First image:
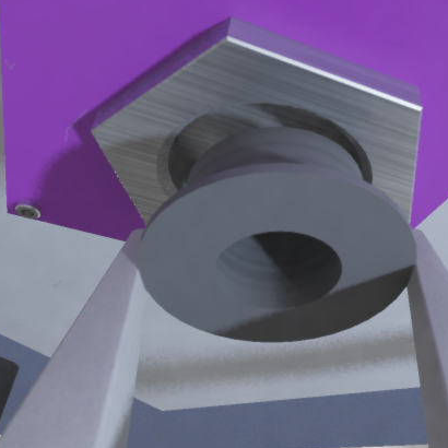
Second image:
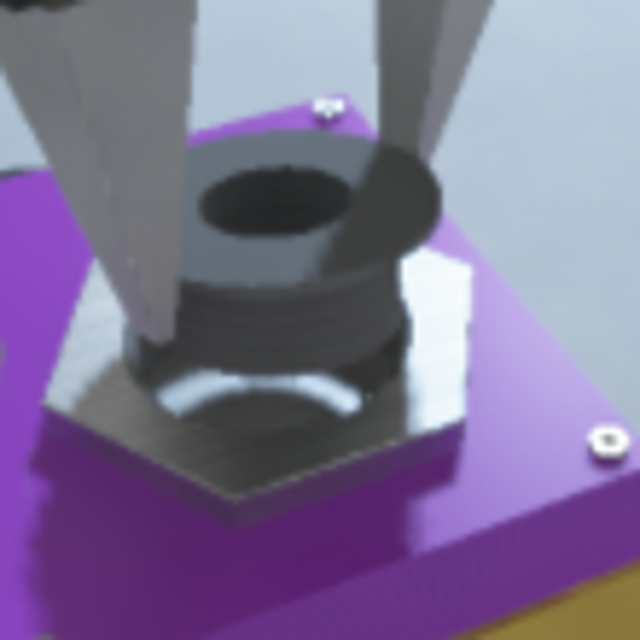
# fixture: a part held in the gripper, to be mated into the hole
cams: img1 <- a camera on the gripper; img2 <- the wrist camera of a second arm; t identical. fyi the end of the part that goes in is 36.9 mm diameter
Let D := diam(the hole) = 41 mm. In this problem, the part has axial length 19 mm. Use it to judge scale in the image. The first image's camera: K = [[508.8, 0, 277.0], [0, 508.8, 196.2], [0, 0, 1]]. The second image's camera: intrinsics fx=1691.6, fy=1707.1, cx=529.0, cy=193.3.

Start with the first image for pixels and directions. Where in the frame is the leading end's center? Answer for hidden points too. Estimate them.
(275,197)

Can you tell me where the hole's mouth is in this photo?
(264,183)

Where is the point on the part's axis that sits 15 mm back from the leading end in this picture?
(277,254)

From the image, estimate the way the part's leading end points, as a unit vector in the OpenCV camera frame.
[-0.03, -0.71, 0.71]

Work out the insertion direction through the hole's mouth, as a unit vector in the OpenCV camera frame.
[0.05, -0.79, 0.62]

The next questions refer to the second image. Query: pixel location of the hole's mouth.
(269,331)

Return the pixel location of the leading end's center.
(285,312)

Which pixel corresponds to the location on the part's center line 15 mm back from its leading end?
(278,226)

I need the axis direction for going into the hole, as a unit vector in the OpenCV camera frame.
[-0.04, 0.82, 0.58]

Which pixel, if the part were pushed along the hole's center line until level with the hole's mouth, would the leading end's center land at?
(285,326)

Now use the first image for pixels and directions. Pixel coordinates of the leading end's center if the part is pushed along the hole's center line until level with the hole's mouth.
(276,187)

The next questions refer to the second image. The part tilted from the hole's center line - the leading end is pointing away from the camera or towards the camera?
towards

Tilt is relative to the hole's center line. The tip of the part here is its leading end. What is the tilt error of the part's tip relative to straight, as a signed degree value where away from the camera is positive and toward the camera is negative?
-8°

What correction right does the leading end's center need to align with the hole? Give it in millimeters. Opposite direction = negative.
-2.6

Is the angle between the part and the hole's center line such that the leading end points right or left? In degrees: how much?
right, 1 deg

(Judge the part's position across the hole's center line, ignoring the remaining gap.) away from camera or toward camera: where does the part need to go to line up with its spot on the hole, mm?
toward camera, 0.9 mm

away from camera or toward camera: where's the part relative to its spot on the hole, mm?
away from camera, 0.9 mm

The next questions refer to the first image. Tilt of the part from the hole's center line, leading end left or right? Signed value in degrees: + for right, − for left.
-4

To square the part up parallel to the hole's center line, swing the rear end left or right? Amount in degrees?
left, 4 deg

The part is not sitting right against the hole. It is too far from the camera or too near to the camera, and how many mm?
Too far from the camera, by 1.0 mm.

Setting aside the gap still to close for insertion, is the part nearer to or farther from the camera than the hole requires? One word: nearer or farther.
farther
